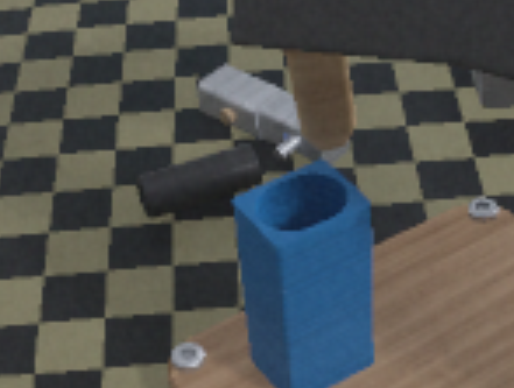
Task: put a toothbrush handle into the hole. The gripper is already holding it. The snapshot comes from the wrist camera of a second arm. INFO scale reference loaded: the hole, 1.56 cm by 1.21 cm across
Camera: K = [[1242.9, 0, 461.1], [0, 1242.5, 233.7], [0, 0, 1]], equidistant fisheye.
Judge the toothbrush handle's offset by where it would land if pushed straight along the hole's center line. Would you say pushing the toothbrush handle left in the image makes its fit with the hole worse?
No
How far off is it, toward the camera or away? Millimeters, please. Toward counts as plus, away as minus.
-8.7 mm
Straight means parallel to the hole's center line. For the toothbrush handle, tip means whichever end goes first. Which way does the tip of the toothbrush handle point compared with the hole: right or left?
Right
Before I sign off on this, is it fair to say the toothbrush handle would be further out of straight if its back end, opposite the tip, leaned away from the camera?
No
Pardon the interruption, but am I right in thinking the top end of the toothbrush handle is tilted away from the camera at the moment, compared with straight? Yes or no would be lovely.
No
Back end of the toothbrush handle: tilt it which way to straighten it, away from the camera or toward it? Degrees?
Away from the camera, 12°
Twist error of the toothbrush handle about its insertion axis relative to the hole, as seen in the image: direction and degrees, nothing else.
clockwise 23°
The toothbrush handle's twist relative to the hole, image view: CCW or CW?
CW
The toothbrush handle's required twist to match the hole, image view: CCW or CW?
CCW
